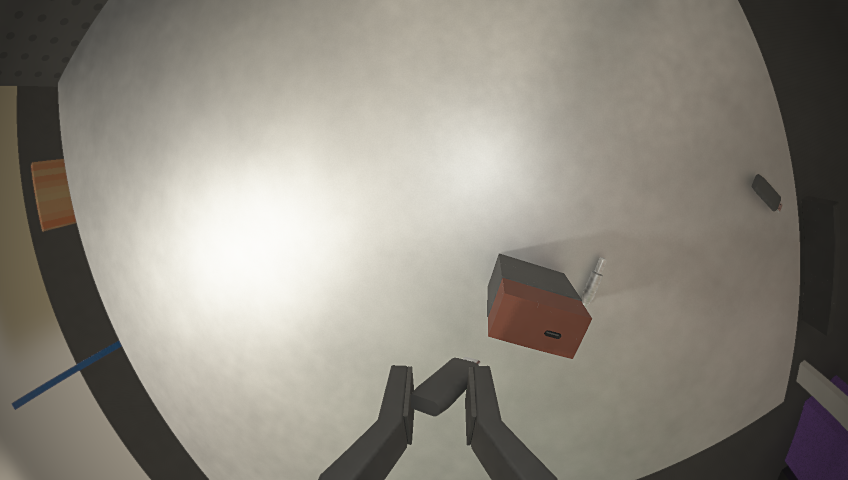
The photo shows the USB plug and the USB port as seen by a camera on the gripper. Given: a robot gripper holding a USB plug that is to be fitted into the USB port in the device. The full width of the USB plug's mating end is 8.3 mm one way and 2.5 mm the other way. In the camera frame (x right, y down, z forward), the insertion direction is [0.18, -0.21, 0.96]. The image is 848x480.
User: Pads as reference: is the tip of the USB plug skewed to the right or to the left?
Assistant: Right
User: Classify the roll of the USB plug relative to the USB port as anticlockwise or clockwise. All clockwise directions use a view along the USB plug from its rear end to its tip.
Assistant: Anticlockwise
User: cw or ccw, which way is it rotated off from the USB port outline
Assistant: ccw
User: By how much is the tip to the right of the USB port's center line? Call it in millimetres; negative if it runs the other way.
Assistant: -38.5
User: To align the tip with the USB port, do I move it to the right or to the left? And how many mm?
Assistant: 38.5 mm right
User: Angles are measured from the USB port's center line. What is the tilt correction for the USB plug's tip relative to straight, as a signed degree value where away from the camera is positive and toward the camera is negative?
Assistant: -10.1°
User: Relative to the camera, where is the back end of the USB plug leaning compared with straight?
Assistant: Toward the camera
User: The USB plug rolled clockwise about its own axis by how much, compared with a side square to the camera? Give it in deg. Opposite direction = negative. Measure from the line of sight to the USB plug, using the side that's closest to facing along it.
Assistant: -35.6
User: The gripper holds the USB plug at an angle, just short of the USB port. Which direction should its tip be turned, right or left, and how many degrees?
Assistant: Left, 19.4 degrees
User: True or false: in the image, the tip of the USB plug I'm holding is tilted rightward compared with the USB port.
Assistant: True
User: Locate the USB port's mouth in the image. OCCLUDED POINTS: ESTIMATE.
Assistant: (552, 334)
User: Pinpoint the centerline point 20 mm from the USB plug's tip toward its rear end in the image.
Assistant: (451, 380)
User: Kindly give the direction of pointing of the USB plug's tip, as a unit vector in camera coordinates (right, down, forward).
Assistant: [0.52, -0.10, 0.85]
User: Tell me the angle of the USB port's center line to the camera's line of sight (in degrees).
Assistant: 30.3
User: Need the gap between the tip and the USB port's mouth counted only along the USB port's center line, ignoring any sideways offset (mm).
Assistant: 17.3
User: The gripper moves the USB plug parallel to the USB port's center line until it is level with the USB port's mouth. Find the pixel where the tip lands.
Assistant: (473, 341)
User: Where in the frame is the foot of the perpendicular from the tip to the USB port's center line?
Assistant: (559, 353)
